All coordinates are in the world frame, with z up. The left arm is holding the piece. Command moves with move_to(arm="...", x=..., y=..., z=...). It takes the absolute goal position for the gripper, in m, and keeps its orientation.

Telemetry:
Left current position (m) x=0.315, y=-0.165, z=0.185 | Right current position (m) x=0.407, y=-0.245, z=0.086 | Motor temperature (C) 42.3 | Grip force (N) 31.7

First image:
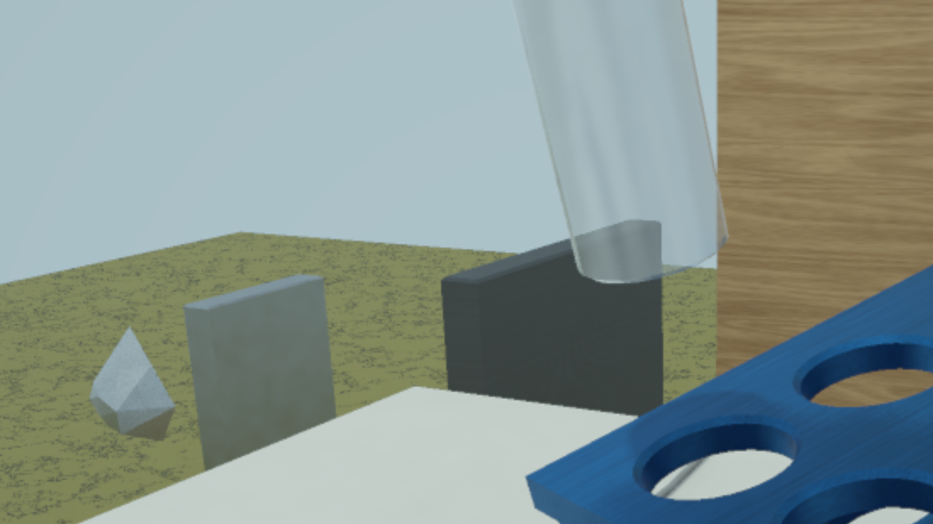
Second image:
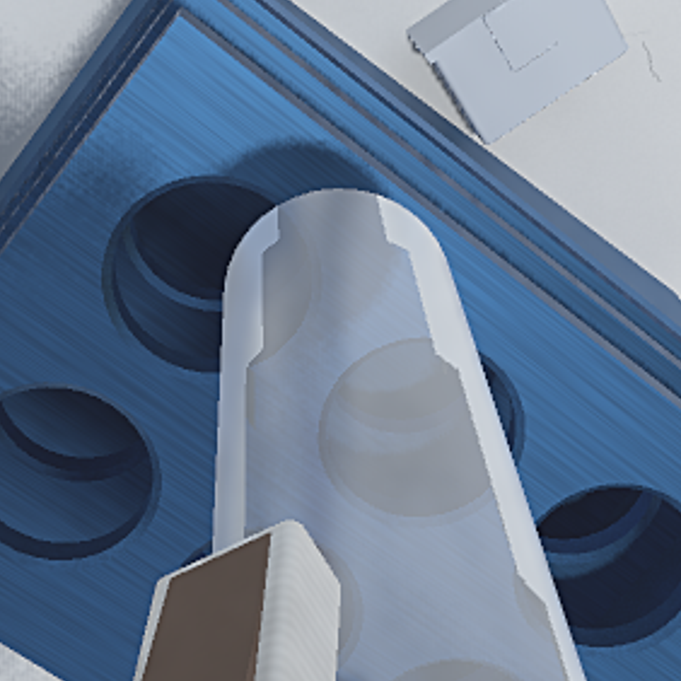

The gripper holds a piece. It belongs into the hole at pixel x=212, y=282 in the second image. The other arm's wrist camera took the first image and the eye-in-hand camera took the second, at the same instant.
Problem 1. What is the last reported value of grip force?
31.7 N
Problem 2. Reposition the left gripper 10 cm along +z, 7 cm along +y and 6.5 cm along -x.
move_to(arm="left", x=0.250, y=-0.095, z=0.285)
